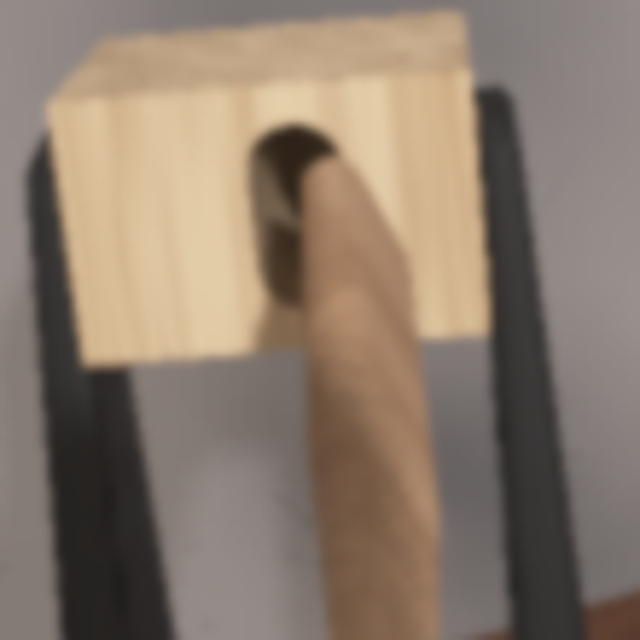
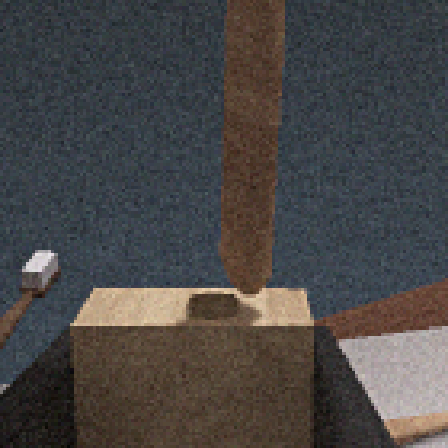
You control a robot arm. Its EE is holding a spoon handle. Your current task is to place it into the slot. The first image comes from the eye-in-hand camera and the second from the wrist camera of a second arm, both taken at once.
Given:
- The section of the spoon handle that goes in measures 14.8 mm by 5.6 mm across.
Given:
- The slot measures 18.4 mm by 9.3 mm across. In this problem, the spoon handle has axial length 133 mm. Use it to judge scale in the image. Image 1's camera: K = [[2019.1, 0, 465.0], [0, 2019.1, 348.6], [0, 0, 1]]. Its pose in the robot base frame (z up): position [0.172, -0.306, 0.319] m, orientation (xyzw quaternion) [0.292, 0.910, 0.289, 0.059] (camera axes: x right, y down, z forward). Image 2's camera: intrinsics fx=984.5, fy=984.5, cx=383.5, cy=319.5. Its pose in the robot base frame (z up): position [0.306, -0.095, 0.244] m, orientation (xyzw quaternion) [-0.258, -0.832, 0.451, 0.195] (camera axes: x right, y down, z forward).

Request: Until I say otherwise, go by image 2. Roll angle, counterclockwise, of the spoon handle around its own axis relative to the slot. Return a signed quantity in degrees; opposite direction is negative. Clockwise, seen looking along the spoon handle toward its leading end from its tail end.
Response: 22
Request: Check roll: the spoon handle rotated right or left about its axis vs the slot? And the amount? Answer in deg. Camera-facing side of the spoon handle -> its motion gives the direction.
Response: Right, 22 degrees
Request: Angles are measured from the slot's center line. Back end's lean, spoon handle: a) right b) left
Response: a
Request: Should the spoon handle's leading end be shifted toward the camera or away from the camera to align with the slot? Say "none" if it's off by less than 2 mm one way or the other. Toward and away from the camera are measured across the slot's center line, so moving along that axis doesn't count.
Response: none
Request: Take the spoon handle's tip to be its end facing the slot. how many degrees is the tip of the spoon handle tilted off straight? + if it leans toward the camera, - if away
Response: -11°
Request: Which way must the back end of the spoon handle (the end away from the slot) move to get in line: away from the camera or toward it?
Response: Away from the camera
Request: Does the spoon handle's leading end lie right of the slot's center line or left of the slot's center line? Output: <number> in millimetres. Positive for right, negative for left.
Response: 5.6
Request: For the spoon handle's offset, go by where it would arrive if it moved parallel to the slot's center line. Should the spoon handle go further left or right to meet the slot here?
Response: left
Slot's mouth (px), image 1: [299, 217]
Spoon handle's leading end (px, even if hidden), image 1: [356, 208]
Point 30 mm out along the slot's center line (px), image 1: [278, 310]
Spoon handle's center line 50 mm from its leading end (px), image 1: [374, 503]
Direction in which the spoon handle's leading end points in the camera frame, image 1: [-0.07, -0.48, 0.87]
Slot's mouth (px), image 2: [212, 305]
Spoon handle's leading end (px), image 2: [244, 285]
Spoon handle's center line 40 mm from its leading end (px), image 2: [253, 61]
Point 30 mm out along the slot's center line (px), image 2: [210, 135]
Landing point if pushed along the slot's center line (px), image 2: [244, 303]
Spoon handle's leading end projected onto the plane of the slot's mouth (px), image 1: [357, 199]
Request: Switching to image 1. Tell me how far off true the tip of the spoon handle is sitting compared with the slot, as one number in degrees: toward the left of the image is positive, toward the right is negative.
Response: 3°
